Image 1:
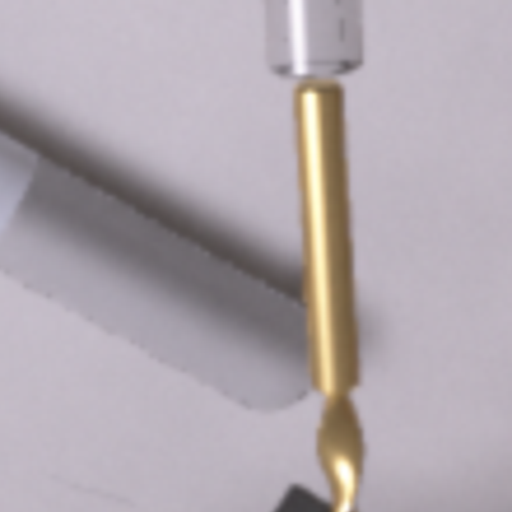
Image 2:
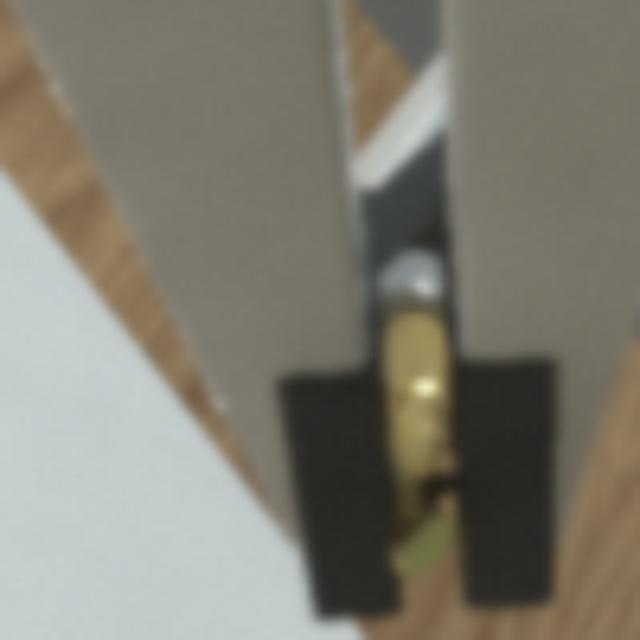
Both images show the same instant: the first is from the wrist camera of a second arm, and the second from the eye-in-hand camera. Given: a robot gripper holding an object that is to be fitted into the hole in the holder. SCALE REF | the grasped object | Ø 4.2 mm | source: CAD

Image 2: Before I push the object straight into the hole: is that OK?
Yes. It's lined up and straight, so slide it straight in.
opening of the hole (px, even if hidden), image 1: (316, 68)
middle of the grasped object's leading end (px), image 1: (317, 82)
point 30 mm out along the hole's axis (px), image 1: (336, 418)
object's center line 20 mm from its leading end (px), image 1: (332, 317)
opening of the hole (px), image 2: (413, 335)
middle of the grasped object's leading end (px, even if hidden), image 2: (414, 338)
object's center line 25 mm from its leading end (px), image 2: (419, 411)
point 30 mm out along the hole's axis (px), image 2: (419, 422)
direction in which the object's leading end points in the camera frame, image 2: [-0.02, -0.30, 0.95]
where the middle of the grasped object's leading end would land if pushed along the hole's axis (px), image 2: (414, 335)
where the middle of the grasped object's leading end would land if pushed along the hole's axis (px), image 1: (317, 69)
